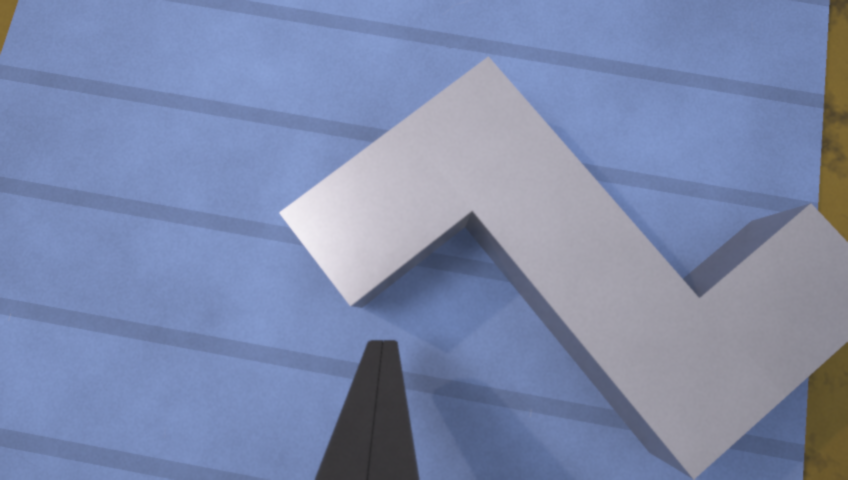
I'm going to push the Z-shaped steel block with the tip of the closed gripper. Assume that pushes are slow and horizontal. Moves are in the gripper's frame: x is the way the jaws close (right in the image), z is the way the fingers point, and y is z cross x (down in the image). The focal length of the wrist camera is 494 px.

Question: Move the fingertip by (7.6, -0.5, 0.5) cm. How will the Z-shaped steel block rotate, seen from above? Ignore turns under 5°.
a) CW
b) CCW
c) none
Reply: b

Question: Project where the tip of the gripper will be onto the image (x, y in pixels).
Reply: (687, 326)

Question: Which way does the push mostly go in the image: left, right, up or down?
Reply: right

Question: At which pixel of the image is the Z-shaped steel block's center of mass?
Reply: (570, 259)
